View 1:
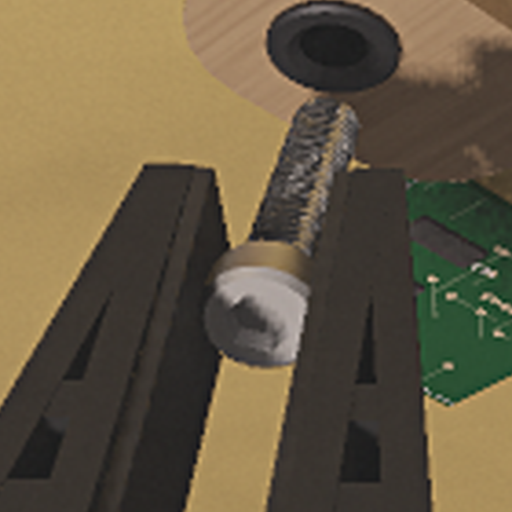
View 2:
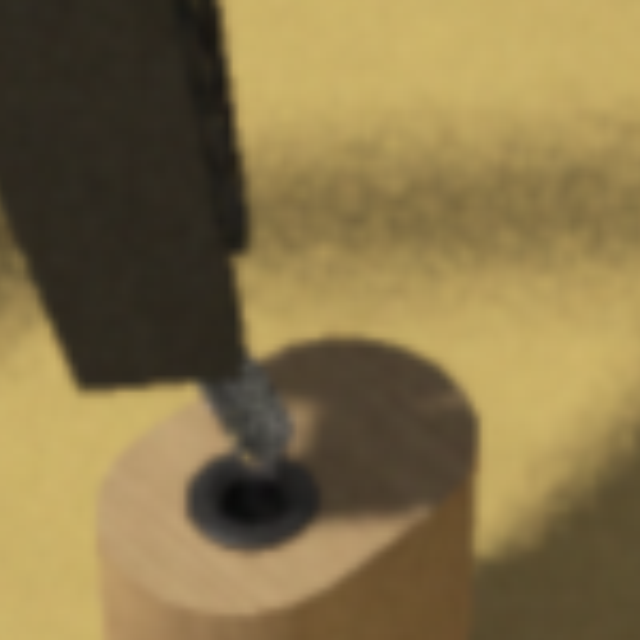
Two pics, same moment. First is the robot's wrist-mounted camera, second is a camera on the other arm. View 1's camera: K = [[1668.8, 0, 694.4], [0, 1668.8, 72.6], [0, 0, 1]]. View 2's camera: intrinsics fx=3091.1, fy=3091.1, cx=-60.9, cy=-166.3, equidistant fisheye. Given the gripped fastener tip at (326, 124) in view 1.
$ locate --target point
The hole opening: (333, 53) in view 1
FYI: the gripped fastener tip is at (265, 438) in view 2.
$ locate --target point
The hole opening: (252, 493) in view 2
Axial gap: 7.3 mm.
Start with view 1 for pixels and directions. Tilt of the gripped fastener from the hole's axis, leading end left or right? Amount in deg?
right, 6°
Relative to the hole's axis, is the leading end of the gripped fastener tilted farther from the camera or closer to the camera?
farther
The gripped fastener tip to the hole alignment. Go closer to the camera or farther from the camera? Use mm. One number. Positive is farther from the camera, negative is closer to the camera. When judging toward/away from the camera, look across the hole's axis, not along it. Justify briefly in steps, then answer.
View 1: leading end at (326, 124), hole at (333, 53)
View 2: leading end at (265, 438), hole at (252, 493)
Let g be the gap along the axis, d the offset away from view 1's camera, and s the offset to the right in view 1
s ≈ 0.3 mm
In view 1 it looks 6.4 mm out along the axis: 0.76 g + 0.65 d = 6.4
In view 2 it looks 1.3 mm across the axis (right is positive): 0.98 d + 0.22 s = 1.3
Solving: g = 7.3 mm, d = 1.3 mm
Final answer: -1.3
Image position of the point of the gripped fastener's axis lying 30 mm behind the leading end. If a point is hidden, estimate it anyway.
(259, 322)
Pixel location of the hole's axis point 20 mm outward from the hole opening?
(309, 231)
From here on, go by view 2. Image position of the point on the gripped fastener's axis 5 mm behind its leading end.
(244, 403)
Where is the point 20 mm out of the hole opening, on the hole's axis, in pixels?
(249, 337)
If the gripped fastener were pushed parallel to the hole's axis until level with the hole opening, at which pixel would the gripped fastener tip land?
(266, 493)
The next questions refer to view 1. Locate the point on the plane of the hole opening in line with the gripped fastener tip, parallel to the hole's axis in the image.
(334, 63)
